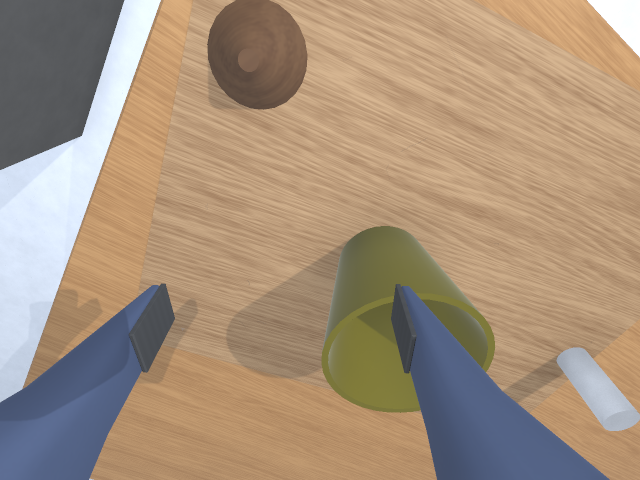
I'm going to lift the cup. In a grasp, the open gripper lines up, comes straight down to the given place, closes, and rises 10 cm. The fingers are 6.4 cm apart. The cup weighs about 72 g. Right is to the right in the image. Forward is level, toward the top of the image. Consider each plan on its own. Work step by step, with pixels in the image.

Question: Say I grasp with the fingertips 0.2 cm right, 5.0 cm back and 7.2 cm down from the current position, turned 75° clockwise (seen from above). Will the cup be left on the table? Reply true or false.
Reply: Open fingertips: (286, 236) and (319, 328)
Their height above the table: 6.0 cm
Way in: a finger hits the cup at (322, 366).
Answer: true

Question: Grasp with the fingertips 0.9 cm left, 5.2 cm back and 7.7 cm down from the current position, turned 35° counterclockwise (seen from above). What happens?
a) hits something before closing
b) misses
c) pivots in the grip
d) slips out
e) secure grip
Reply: Open fingertips: (240, 308) and (331, 255)
Their height above the table: 5.5 cm
Way in: clear.
Between the pads: nothing. They close 0.7 cm to the side of it.
Answer: b
